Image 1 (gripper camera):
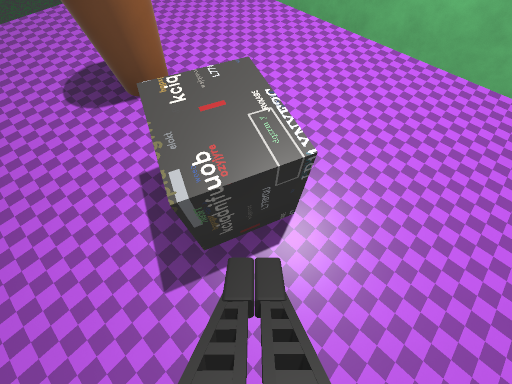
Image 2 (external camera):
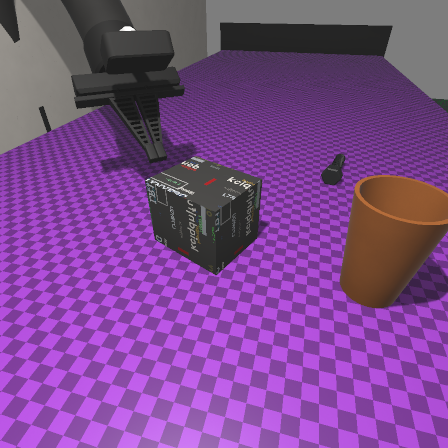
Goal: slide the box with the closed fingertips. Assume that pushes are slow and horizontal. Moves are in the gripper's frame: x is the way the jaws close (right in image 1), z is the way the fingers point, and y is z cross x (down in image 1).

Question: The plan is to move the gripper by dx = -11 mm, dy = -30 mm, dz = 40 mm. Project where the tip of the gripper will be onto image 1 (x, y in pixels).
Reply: (231, 164)

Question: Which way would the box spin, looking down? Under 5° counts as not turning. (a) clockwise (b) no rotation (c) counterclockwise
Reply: b

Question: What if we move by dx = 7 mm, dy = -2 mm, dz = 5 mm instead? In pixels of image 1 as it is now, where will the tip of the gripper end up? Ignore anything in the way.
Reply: (270, 252)

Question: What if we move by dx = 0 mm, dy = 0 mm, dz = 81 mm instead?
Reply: (254, 187)

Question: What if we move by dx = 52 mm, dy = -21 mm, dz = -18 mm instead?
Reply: (434, 251)
